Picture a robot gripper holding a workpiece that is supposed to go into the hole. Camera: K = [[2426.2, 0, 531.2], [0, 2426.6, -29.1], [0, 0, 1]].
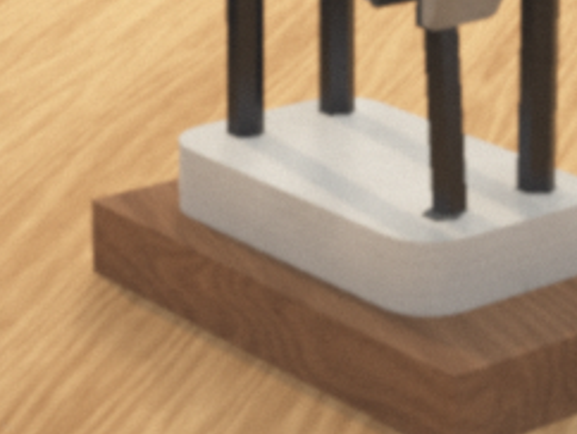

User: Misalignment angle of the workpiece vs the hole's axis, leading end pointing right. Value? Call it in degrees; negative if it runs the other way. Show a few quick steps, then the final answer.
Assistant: Leading end at x=449, y=210
30 mm back along its center line: x=442, y=60
If it were straight, that would be at x=452, y=62
The difference has a component of 9.5 px left
At about 5.19 px/mm, that's 9.5 / 5.19 = 1.8 mm
Its tail end leans asin(1.8 / 30) = 3° that way, so its leading end points right
So: 3

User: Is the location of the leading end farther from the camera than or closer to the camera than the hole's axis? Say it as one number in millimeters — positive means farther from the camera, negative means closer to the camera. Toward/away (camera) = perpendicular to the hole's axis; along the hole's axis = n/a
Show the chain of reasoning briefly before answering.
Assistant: Leading end at x=449, y=210, hole at x=442, y=214
Gap along the axis ≈ 0.4 mm
Pushed straight in, it lands at x=449, y=212
Its miss has a component of 2.2 px farther from the camera
Scale that way ≈ 1.76 px/mm
Offset = 2.2 / 1.76 = 1.2 mm
So: 1.2

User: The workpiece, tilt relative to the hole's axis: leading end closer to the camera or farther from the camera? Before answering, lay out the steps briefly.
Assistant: If it were straight, the workpiece would be seen about 70° from end-on
It's seen about 74° from end-on
Its tail end leans 74 - 70 = 4° farther from the camera, so its leading end points closer to the camera
So: Closer

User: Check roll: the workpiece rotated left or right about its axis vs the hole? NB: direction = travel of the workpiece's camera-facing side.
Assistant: Right
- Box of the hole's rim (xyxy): [421, 207, 464, 221]
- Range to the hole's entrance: 47.6 cm
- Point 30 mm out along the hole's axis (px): x=444, y=66
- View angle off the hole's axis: 70°
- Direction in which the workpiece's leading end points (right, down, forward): [0.04, 0.98, 0.19]
